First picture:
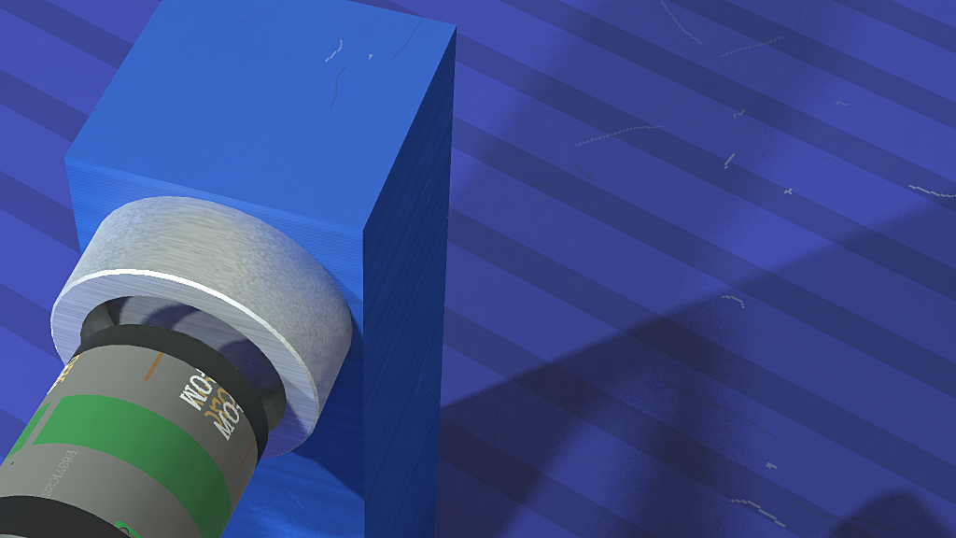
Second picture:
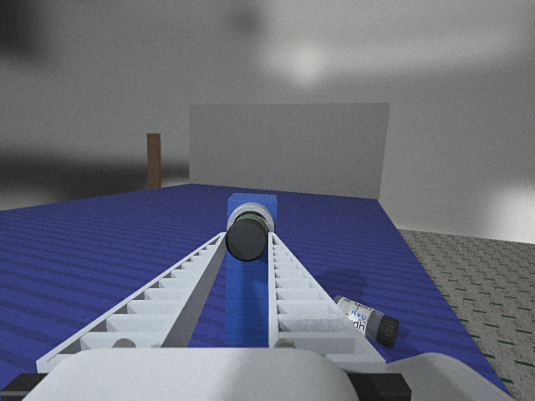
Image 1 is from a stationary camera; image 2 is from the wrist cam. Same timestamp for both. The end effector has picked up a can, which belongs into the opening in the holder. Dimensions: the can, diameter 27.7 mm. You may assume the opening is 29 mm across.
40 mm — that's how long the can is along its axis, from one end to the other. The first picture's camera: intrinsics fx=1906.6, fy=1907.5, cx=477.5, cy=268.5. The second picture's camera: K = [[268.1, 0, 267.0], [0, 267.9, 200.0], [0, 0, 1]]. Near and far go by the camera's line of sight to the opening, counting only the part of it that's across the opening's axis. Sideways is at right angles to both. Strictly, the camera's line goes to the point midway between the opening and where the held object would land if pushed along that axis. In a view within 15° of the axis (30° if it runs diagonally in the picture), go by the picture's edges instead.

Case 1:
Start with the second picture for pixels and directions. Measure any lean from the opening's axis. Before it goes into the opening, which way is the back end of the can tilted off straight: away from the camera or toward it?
The back end is tilted 7° toward the camera.
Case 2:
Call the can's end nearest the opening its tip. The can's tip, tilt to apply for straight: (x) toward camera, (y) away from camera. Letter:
x
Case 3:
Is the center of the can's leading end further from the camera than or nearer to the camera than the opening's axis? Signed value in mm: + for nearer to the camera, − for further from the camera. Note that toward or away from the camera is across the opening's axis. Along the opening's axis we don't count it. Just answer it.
-1
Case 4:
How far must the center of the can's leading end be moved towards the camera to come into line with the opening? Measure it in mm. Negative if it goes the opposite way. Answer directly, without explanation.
+1
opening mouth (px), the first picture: (182, 371)
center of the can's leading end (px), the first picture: (175, 393)
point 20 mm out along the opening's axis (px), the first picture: (121, 491)
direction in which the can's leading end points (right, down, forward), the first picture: [0.28, -0.63, 0.72]
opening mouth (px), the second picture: (250, 228)
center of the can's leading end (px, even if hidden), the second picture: (250, 231)
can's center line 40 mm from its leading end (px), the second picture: (246, 241)
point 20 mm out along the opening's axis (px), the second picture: (248, 236)
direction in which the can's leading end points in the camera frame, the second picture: [0.00, -0.05, 1.00]
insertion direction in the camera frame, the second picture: [0.00, -0.16, 0.99]
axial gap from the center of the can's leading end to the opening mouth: 3 mm
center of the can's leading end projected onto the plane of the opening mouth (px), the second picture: (250, 230)
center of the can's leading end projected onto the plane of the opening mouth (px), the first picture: (183, 376)
